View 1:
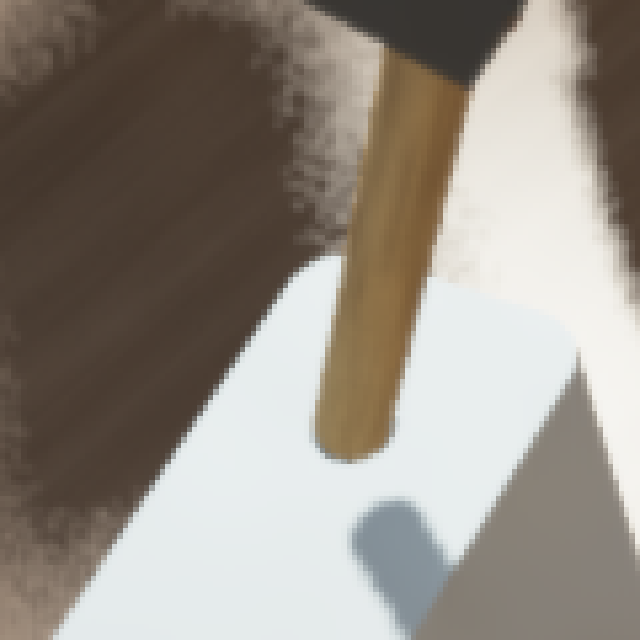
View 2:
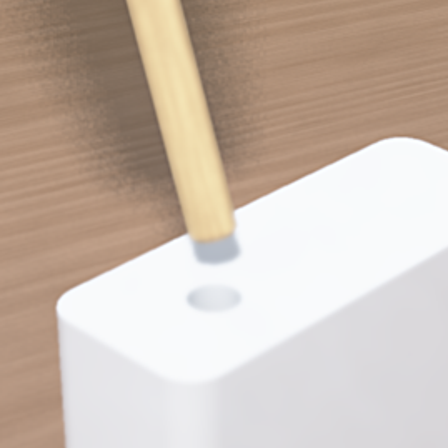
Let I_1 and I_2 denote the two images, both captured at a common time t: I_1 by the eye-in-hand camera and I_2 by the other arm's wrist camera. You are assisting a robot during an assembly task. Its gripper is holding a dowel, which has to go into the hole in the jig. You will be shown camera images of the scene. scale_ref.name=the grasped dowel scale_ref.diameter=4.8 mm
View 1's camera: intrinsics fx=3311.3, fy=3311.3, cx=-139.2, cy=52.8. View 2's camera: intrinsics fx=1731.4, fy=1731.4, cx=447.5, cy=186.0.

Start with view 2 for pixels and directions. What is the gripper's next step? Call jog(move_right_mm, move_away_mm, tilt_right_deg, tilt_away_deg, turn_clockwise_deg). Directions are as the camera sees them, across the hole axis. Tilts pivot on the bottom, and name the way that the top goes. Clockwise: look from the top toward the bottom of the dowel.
jog(-0.2, -3.7, 13, -17, 0)
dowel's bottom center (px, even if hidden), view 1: [350, 428]
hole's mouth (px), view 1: [353, 427]
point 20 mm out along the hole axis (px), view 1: [277, 228]
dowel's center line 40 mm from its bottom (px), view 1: [421, 100]
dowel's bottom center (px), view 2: [215, 237]
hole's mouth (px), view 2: [214, 298]
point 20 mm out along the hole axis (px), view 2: [211, 112]
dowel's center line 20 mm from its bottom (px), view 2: [163, 38]
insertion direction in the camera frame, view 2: [-0.05, 0.88, 0.47]
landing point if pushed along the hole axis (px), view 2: [215, 278]
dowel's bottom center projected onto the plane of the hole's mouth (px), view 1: [367, 472]
